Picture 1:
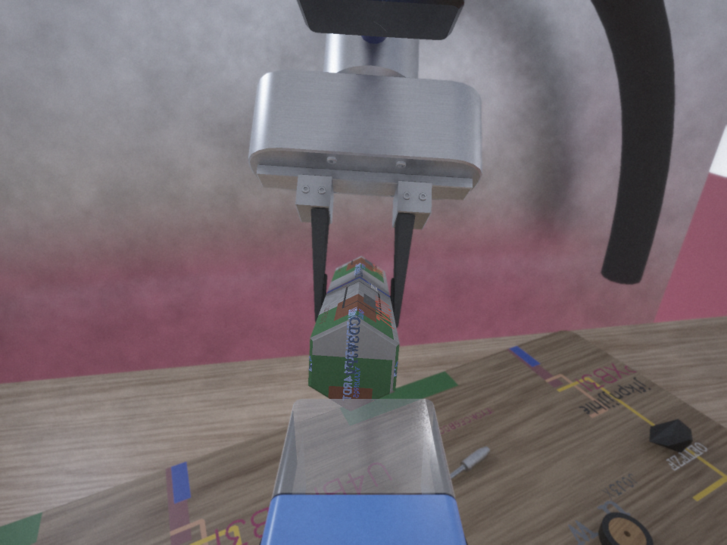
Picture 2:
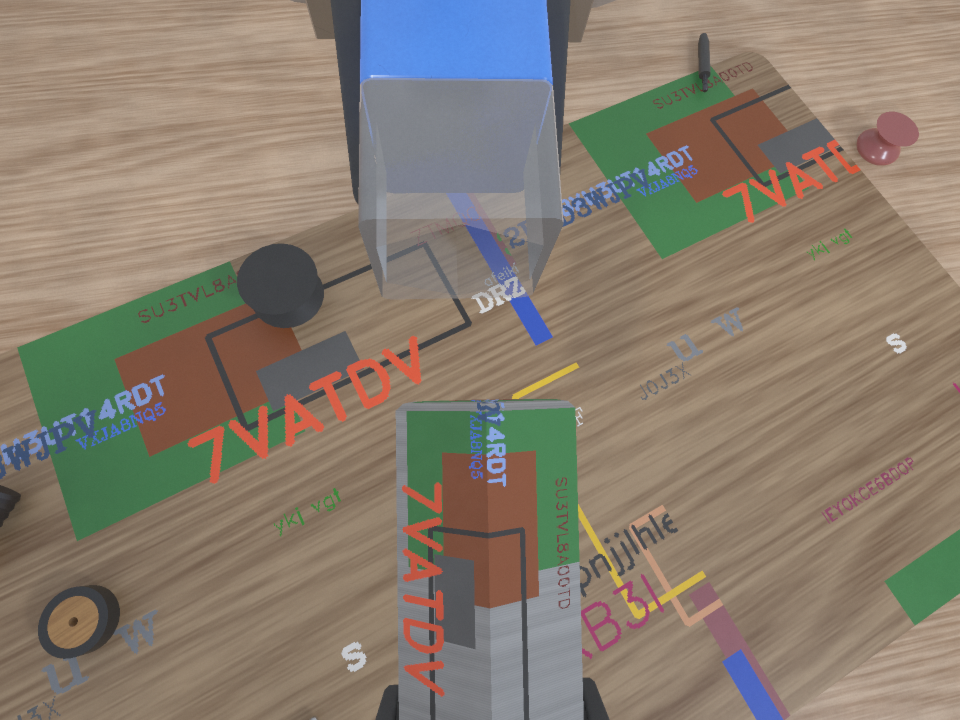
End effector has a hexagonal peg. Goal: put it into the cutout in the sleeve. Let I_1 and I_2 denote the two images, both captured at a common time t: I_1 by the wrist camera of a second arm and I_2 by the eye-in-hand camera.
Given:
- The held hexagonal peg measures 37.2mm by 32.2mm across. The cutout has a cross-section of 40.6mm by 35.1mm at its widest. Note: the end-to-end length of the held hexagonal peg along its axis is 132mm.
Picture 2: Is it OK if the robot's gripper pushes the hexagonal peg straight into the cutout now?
Not yet. Tilt the hexagonal peg's rear end 10° nearer to the camera, pivoting on its leading end. Twist it 4° clockwise, as seen from its rear end. Move the hexagonal peg 4.3 mm to the left and 10.5 mm further from the camera. Then push it straight in.
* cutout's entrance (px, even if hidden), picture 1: [363, 460]
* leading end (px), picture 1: [353, 366]
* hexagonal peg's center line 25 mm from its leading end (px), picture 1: [355, 341]
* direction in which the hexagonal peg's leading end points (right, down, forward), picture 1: [-0.01, 0.20, -0.98]
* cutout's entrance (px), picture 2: [459, 265]
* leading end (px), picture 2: [484, 401]
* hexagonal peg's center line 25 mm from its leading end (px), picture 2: [487, 530]
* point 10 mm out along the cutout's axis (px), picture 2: [461, 307]
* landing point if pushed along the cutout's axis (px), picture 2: [478, 245]
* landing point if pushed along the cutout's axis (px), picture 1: [350, 432]
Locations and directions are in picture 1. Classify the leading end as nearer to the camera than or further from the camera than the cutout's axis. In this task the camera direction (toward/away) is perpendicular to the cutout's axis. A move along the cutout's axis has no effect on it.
nearer
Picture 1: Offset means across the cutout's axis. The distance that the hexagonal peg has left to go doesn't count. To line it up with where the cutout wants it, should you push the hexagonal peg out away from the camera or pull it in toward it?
Push out
